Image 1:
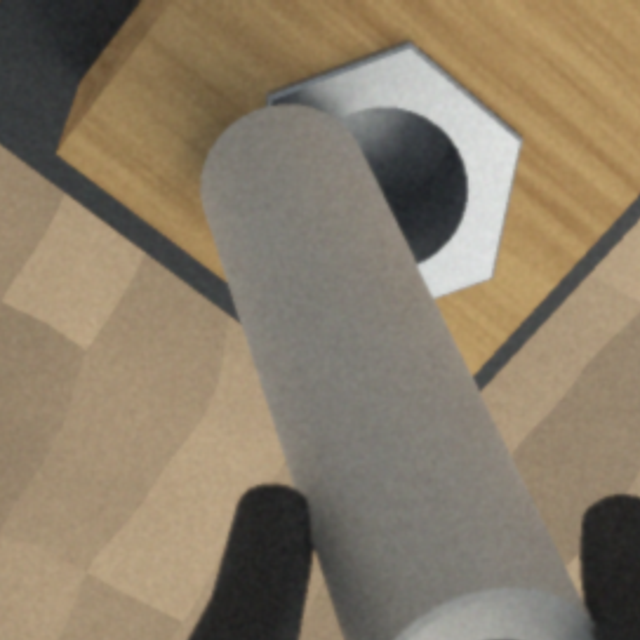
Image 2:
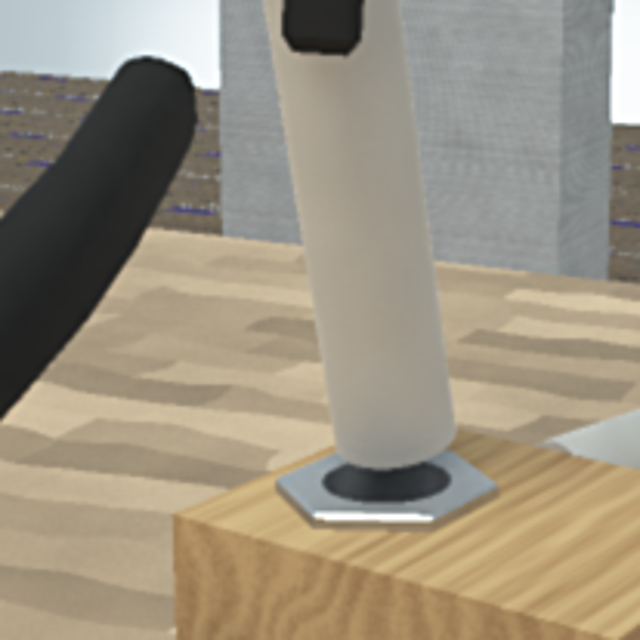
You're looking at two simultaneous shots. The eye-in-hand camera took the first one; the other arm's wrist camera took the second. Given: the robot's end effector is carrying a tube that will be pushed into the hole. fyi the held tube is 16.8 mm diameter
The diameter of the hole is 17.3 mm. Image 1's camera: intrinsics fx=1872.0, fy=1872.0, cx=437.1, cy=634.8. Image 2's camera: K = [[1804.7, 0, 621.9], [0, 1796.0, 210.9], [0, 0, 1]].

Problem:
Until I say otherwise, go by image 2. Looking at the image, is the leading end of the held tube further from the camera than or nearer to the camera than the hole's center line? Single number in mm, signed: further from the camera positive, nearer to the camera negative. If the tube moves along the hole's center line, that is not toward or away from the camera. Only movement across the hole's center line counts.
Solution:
10

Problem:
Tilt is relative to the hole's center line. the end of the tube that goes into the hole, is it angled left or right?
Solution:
right

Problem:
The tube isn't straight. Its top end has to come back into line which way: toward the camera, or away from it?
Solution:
away

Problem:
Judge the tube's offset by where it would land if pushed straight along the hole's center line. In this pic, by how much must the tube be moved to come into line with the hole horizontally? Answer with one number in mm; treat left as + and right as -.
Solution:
+1 mm

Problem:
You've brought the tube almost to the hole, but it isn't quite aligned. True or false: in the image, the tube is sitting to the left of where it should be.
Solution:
False
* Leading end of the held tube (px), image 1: (284, 184)
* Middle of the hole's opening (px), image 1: (384, 191)
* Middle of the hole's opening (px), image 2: (387, 480)
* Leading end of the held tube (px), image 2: (395, 437)
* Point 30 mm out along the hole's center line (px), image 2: (386, 263)
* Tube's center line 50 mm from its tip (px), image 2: (346, 100)
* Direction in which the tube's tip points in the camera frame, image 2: [0.08, 0.92, 0.39]
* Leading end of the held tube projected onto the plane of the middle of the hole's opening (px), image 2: (395, 454)
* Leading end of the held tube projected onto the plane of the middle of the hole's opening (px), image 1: (284, 176)

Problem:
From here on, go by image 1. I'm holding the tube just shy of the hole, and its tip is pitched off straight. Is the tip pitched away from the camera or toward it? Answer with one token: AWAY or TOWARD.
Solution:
TOWARD

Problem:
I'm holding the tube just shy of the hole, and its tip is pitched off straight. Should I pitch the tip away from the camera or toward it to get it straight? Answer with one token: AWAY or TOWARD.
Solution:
AWAY

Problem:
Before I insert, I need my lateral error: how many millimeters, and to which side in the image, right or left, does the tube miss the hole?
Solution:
10 mm, left
